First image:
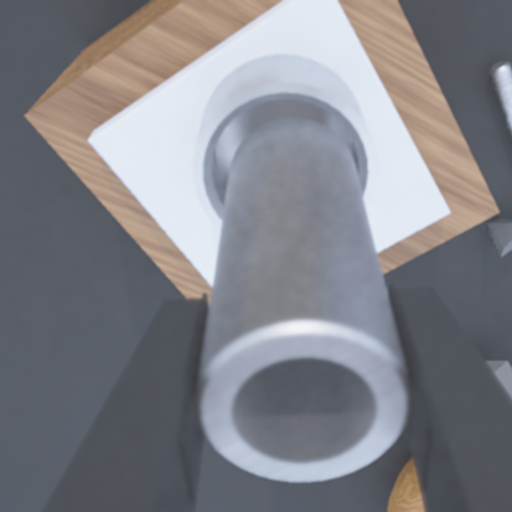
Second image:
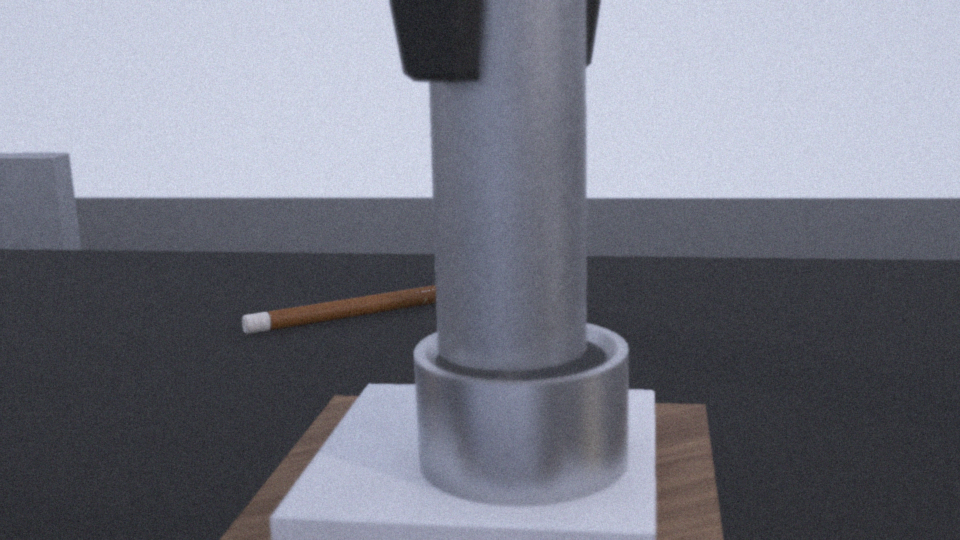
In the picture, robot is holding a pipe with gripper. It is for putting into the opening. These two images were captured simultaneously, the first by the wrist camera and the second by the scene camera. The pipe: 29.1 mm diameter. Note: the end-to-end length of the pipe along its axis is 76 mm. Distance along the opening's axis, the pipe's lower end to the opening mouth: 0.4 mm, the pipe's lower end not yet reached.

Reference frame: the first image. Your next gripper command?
It's lined up and straight, so guide it straight in.
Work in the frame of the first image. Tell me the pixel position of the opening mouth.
(286, 176)
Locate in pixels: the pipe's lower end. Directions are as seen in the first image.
(293, 180)
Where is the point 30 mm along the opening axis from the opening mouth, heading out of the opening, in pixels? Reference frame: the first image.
(291, 239)
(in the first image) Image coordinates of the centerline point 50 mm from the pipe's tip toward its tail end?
(299, 304)
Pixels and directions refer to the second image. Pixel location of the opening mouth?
(520, 347)
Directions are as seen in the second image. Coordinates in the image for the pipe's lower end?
(512, 347)
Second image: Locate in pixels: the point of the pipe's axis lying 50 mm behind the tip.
(507, 89)
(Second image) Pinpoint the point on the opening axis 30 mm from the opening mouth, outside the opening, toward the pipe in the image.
(516, 197)
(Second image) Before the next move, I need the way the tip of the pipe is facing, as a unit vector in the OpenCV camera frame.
[0.02, 0.97, 0.23]
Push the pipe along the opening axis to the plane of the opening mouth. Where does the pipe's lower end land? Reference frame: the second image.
(512, 349)
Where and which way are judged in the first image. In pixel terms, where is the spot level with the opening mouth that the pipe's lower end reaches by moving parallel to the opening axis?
(292, 179)
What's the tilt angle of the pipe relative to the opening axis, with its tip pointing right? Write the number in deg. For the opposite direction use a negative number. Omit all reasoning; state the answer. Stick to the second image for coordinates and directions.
-0.6
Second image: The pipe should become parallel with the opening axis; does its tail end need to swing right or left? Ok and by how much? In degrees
left, 0.6°
